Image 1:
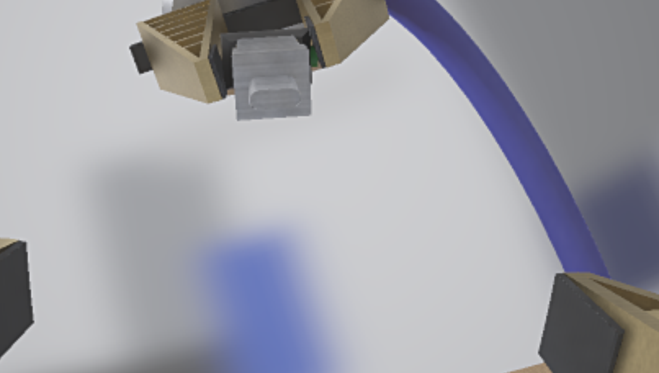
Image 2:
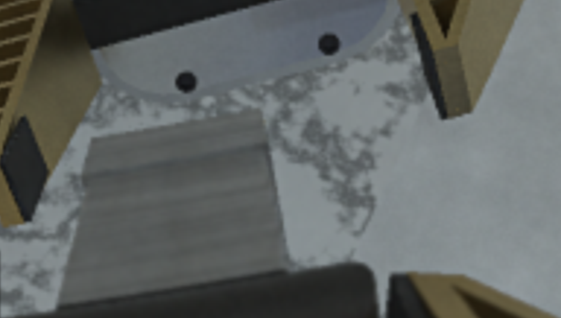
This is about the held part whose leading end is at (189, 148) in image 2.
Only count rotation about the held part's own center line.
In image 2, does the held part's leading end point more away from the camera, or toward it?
away
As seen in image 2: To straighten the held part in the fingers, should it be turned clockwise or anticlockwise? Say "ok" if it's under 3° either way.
clockwise
